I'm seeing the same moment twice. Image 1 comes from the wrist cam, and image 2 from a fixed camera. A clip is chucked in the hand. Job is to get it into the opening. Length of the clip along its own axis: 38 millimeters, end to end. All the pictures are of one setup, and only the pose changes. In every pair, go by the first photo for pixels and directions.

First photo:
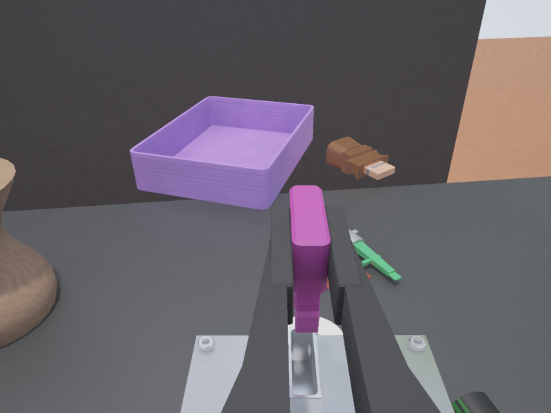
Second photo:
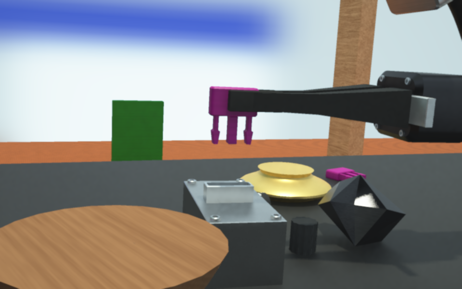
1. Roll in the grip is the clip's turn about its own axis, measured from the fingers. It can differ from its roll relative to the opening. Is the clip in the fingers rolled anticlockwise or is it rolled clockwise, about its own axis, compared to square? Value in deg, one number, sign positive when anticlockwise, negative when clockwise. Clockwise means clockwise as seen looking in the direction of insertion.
0.0
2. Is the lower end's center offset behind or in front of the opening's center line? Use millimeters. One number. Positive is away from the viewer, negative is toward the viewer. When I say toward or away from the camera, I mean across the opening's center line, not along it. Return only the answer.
0
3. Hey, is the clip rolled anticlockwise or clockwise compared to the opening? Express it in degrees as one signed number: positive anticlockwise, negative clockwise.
0.0
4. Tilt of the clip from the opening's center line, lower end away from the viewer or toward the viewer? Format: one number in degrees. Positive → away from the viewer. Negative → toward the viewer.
0.1
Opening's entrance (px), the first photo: x=303, y=359
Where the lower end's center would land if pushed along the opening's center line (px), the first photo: x=302, y=359
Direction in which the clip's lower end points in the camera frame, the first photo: [0.01, 0.86, 0.52]

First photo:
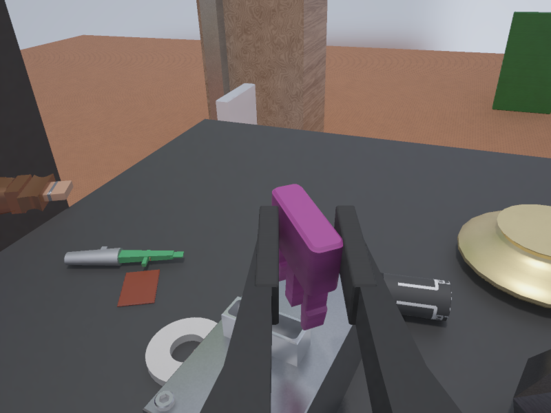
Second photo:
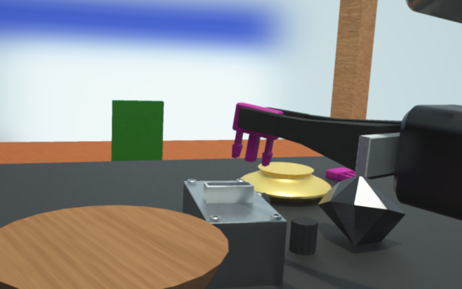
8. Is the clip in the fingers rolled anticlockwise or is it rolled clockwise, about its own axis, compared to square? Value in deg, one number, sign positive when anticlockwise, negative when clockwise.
21.9
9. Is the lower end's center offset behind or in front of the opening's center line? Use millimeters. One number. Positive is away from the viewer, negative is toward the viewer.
-7
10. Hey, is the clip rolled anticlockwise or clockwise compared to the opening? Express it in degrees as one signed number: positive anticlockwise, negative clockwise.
-39.8
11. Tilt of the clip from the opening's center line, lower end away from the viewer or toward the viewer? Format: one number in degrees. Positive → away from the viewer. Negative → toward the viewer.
5.9
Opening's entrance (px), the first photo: x=265, y=318
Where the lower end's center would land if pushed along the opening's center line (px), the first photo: x=298, y=332
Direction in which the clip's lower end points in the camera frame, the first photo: [-0.03, 0.81, 0.59]

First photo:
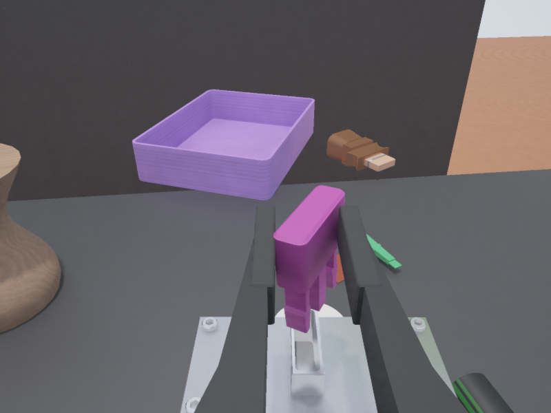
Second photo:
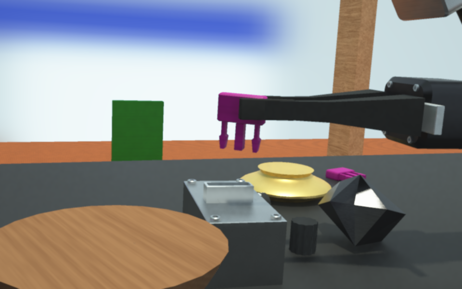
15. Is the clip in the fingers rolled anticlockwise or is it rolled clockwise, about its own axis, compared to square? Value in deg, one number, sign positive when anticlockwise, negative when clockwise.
-27.9
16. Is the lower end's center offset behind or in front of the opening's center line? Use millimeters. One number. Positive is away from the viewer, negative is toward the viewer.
-6
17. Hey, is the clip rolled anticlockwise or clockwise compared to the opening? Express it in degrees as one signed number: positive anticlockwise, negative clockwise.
-27.9
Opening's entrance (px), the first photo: x=305, y=338
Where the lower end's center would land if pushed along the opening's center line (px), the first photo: x=309, y=351
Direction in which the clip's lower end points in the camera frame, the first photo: [0.05, 0.85, 0.52]
